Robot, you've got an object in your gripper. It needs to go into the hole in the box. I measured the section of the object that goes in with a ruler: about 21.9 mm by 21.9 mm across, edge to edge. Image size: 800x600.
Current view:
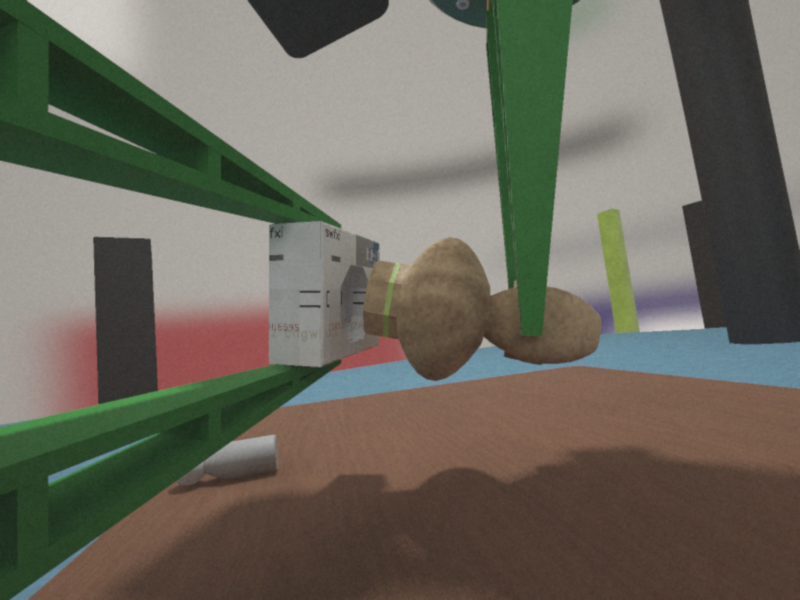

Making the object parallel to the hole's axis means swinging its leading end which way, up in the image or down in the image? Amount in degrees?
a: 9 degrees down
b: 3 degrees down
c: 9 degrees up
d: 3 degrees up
a

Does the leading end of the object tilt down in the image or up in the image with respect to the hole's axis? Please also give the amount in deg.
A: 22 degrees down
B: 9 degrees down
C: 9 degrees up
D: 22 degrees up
C

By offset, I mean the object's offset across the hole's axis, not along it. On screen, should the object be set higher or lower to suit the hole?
lower

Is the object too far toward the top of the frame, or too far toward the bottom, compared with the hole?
Too far toward the top

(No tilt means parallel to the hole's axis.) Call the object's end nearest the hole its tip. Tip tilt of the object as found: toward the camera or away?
As found, the tip is tilted 10° toward the camera.

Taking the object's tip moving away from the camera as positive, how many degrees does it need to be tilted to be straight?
10°
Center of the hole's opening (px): (357, 303)
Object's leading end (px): (372, 297)
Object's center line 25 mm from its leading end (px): (454, 310)
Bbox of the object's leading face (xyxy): [363, 262, 380, 331]
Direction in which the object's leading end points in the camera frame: [-0.98, -0.16, 0.13]
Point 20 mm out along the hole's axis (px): (419, 303)
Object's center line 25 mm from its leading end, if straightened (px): (454, 297)
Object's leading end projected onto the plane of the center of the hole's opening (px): (357, 297)
